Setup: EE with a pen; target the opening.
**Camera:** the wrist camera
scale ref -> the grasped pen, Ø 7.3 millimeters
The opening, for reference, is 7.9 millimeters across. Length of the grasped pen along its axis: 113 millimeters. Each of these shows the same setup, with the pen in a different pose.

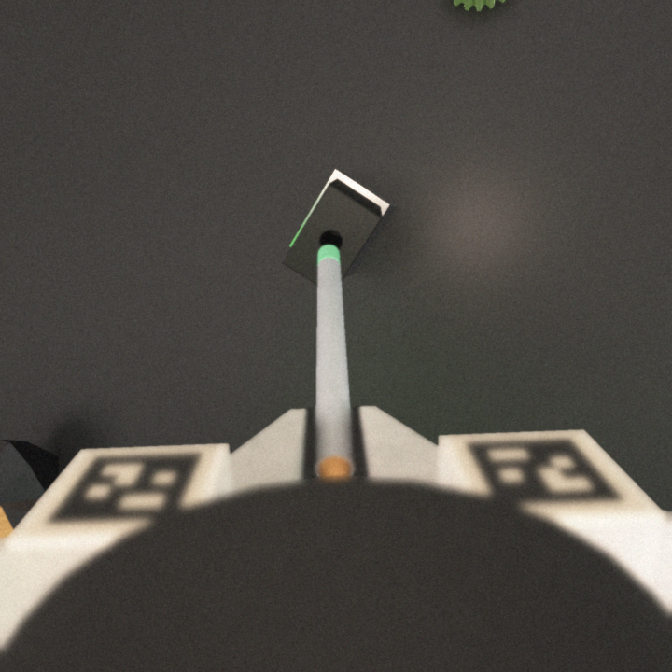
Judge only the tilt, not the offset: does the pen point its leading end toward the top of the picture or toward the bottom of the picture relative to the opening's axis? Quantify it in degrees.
up, 14°
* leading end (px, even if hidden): x=328, y=253

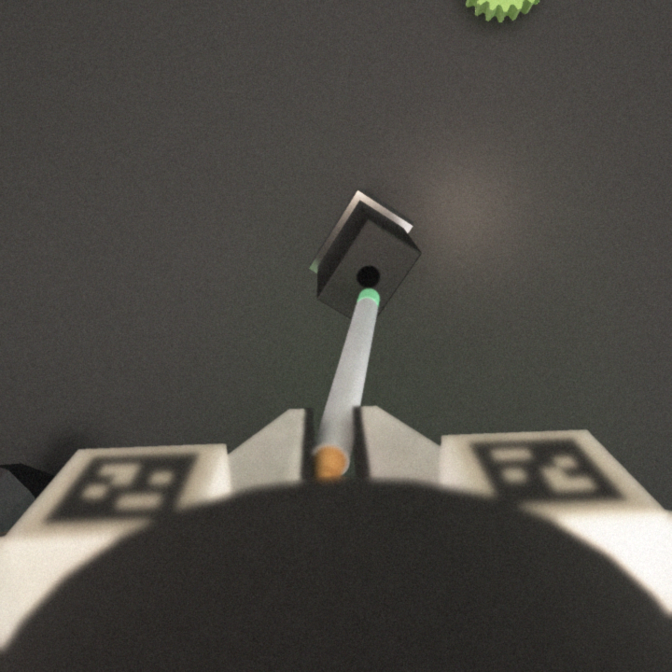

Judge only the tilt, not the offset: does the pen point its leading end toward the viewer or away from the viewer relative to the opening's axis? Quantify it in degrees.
away, 2°
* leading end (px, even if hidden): x=369, y=297

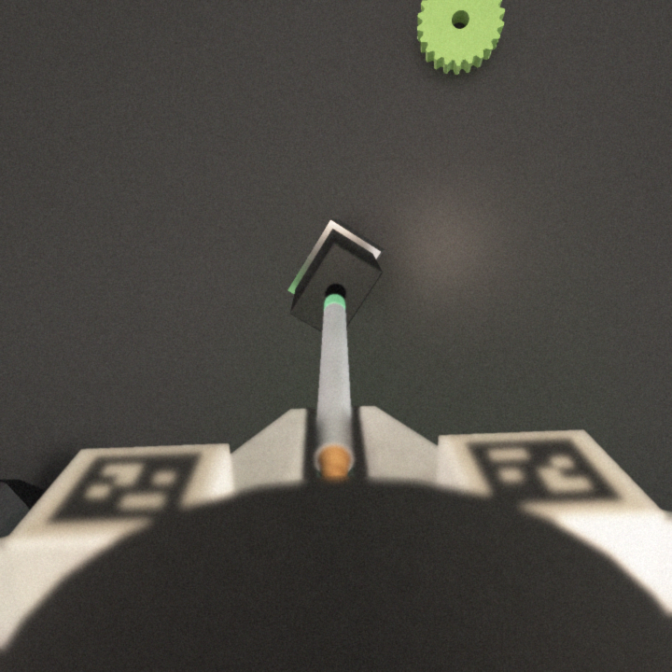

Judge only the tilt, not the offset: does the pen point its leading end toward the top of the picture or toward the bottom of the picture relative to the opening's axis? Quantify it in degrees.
up, 3°
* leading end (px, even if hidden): x=334, y=303

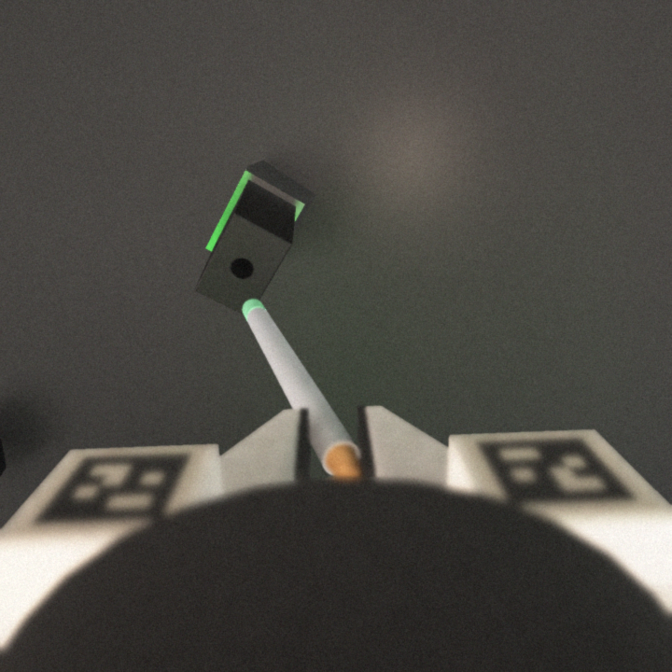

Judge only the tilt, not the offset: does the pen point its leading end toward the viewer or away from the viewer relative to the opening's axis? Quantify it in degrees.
away, 14°
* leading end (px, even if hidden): x=252, y=308

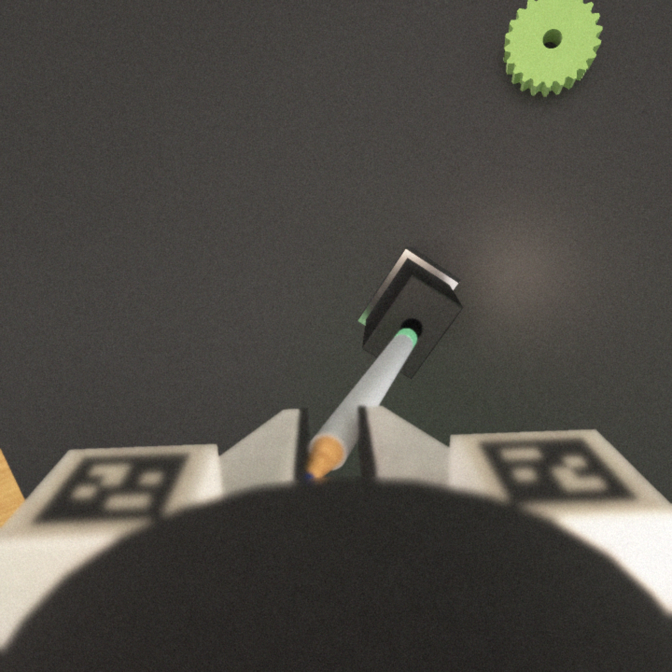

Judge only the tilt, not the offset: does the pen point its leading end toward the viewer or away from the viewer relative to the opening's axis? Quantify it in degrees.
away, 5°
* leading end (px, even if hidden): x=407, y=337

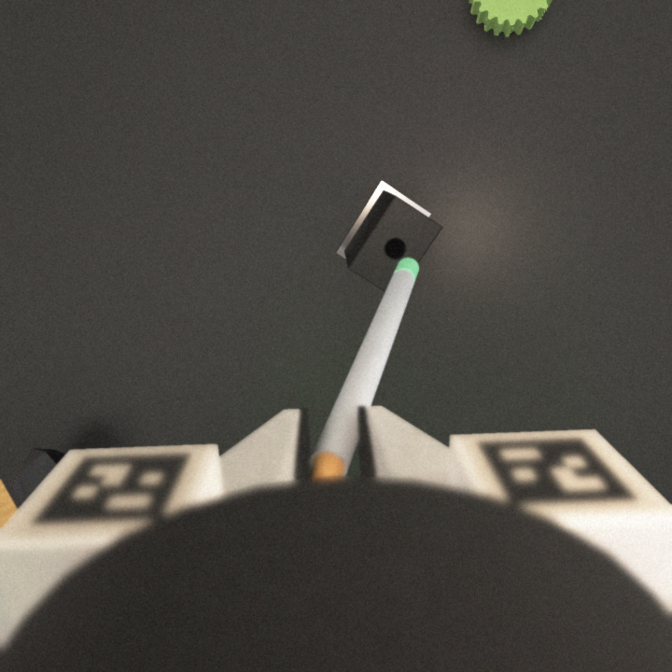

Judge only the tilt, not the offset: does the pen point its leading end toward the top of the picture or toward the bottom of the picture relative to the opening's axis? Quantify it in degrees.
up, 12°
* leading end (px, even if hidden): x=408, y=266

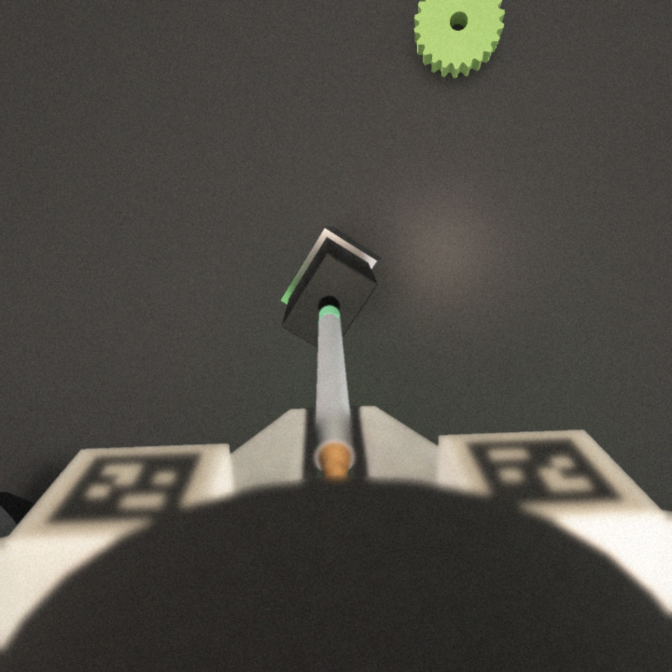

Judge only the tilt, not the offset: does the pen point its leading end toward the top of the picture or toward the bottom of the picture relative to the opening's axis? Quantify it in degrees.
0°
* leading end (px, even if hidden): x=329, y=314

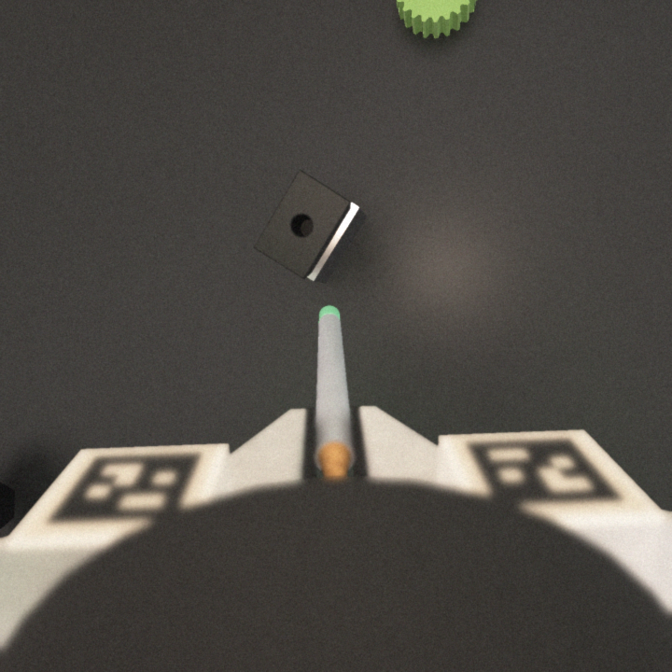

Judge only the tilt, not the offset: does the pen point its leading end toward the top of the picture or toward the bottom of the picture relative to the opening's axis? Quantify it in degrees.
up, 8°
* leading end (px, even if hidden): x=329, y=314
